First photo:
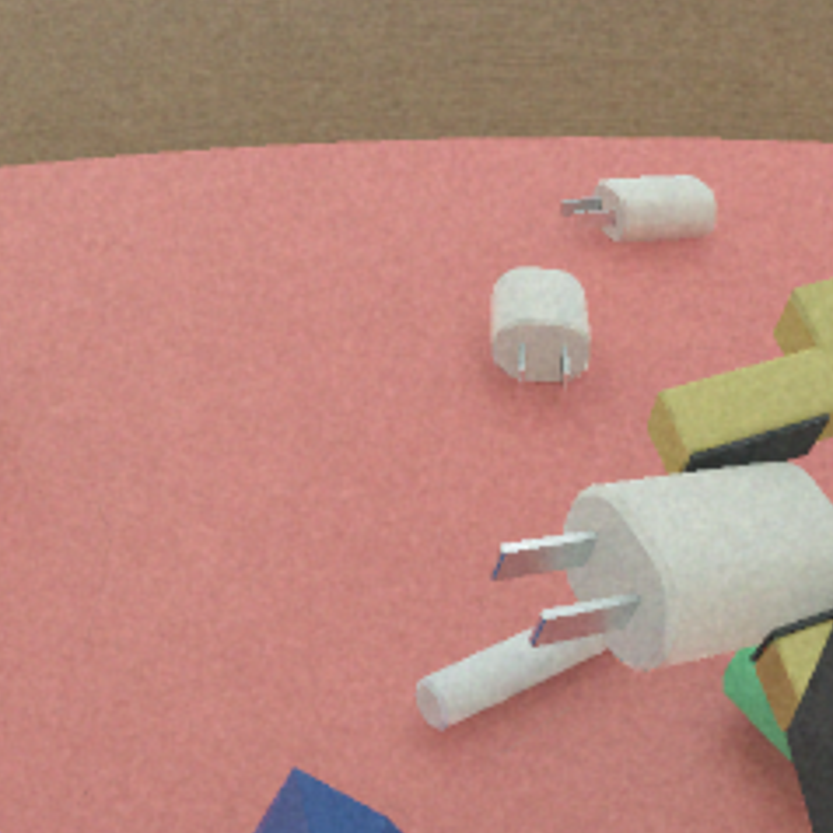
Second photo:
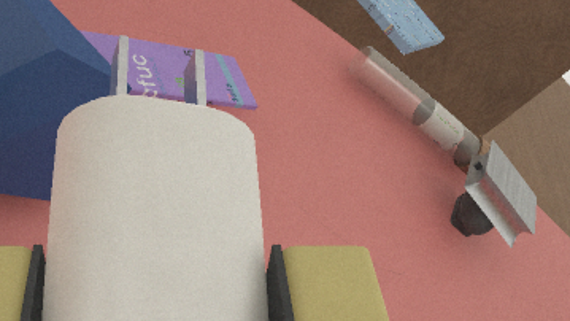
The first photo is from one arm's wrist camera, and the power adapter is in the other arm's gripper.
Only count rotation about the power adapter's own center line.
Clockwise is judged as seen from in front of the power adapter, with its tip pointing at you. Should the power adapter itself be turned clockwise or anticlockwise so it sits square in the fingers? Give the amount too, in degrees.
clockwise, 15 degrees

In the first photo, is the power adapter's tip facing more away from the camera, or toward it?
toward

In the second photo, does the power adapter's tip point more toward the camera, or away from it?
away

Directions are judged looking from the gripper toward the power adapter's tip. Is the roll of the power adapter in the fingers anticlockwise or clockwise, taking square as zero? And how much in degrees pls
clockwise, 15 degrees

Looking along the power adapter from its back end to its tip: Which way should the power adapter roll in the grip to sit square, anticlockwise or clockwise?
anticlockwise

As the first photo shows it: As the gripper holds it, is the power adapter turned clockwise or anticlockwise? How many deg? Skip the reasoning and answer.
anticlockwise, 15 degrees
